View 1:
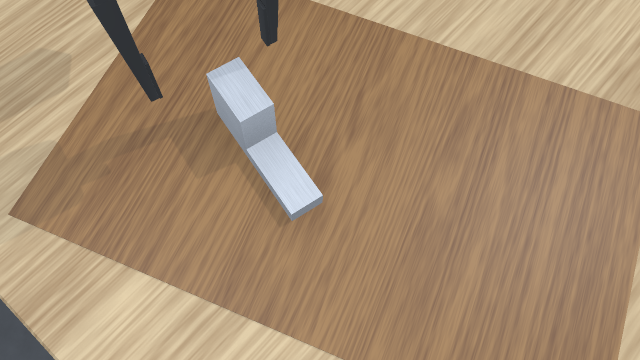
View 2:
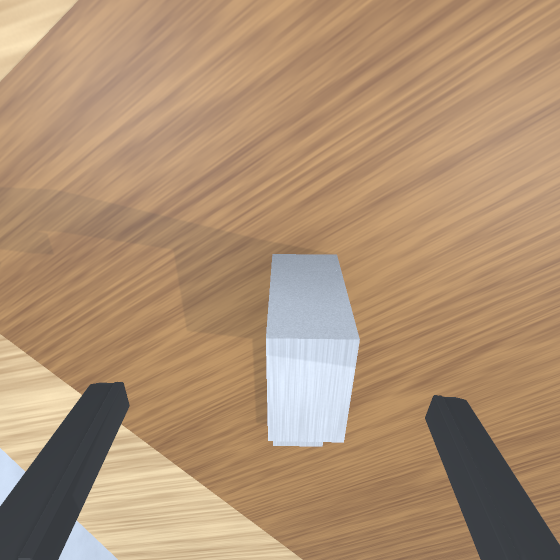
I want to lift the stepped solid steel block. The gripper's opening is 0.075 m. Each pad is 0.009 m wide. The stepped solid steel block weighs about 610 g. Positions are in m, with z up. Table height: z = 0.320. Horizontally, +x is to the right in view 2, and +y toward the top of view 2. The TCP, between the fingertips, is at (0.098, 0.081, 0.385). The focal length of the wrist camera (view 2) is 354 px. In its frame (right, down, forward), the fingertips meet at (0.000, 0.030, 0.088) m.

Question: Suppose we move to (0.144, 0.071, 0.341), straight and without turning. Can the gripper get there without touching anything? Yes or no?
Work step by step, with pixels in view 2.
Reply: Path of the gripper's tip: (278, 399) to (407, 323)
Height above the table: 0.065 m to 0.021 m
After 0.047 m, a finger hits the stepped solid steel block at (267, 363).
Answer: No
